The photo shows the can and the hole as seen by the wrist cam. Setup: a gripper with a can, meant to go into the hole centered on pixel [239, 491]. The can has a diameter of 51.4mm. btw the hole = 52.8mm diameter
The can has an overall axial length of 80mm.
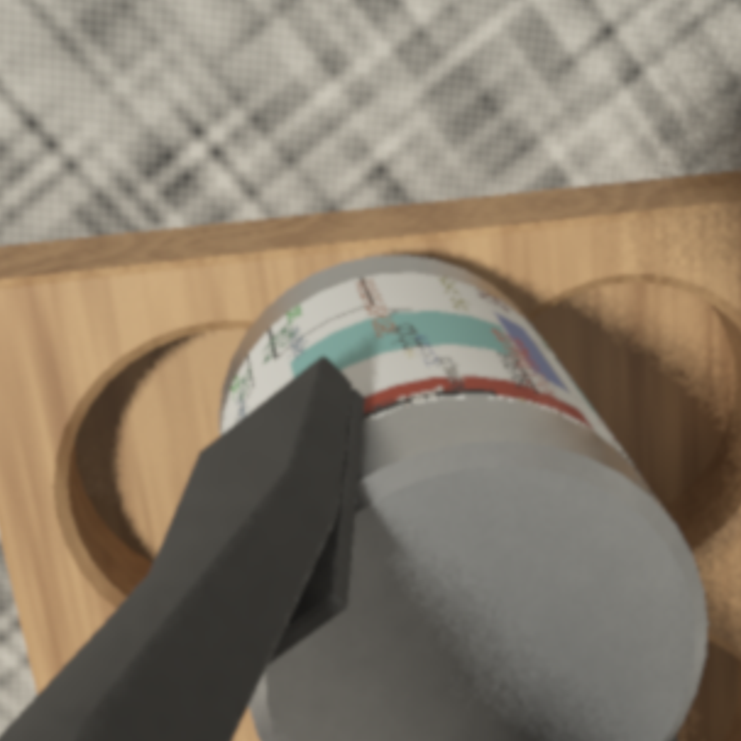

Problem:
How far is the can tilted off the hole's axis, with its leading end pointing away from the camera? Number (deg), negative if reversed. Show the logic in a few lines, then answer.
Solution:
Leading end at x=390, y=417
50 mm back along its center line: x=443, y=553
If it were straight, that would be at x=440, y=549
The difference has a component of 4.3 px away from the camera
At about 7.21 px/mm, that's 4.3 / 7.21 = 0.6 mm
Its back end leans asin(0.6 / 50) = 1° that way, so its leading end points towards the camera
So: -1
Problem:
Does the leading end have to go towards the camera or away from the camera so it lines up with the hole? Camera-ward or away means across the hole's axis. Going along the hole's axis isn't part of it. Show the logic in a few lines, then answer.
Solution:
Leading end at x=390, y=417, hole at x=239, y=491
Gap along the axis ≈ 13.2 mm
Pushed straight in, it lands at x=380, y=390
Its miss has a component of 69.6 px towards the camera
Scale that way ≈ 5.87 px/mm
Offset = 69.6 / 5.87 = 11.9 mm
So: Away
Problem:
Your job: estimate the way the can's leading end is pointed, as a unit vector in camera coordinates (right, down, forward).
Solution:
[-0.25, -0.42, 0.87]
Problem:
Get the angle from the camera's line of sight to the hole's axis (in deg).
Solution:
22
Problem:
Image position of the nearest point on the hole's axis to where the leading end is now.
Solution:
x=243, y=523
